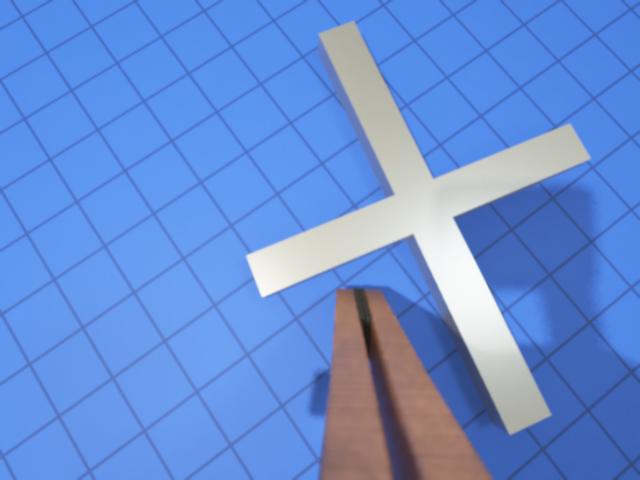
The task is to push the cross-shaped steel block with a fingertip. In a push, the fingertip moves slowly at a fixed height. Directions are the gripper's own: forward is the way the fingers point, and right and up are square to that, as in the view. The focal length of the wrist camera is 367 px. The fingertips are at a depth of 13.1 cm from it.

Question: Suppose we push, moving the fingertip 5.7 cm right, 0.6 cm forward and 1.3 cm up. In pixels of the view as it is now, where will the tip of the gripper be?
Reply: [513, 270]

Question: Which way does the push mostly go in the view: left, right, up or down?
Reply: right

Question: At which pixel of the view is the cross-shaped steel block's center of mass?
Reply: [419, 210]

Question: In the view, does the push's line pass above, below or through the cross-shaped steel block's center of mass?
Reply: Below it

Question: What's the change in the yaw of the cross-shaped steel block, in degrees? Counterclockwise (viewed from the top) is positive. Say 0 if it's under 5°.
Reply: 26

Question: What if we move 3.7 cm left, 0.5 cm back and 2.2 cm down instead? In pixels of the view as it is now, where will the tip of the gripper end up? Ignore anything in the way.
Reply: [252, 365]

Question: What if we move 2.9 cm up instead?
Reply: [362, 227]
